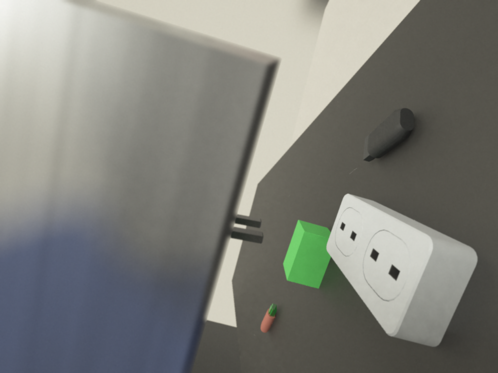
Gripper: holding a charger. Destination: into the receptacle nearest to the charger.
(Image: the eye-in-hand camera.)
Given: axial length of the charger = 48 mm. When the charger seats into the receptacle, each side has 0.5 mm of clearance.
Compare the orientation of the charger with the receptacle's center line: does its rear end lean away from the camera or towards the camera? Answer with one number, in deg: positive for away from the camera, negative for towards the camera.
1

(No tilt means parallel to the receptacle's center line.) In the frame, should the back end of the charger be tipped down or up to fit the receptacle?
up

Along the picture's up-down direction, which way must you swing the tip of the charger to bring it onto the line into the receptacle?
Downward

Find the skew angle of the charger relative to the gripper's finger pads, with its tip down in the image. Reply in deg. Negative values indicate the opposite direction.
-5

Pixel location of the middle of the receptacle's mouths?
(383, 263)

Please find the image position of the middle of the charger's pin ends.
(261, 230)

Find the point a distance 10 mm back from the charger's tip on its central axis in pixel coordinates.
(243, 226)

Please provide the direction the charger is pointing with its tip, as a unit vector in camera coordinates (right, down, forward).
[0.98, 0.19, 0.04]

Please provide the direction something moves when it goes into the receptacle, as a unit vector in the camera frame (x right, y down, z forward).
[0.96, 0.27, 0.06]

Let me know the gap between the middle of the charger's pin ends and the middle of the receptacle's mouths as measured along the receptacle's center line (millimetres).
72

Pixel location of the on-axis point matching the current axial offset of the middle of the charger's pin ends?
(261, 230)

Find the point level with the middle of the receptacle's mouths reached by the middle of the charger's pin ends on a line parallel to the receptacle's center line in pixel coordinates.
(383, 263)
